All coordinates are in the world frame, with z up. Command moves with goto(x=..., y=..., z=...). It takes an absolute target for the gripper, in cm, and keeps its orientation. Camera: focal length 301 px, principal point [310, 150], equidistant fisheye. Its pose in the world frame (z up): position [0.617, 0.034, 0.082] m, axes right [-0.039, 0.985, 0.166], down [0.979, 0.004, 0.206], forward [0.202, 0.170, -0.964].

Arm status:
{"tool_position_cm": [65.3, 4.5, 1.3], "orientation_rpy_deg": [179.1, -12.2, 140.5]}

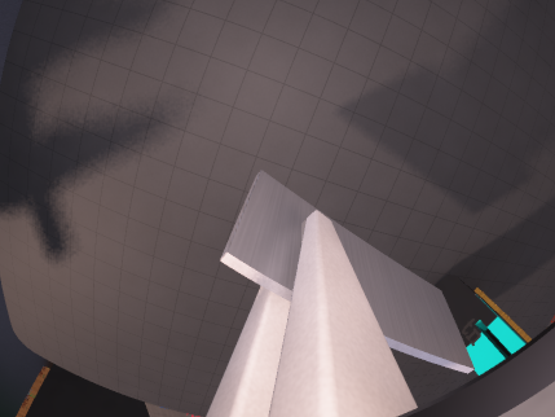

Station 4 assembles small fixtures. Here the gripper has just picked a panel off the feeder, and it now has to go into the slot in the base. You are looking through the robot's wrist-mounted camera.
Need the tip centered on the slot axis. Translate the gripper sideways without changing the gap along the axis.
goto(x=65.0, y=4.8, z=1.9)

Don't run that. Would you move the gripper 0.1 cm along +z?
goto(x=65.3, y=4.5, z=1.4)
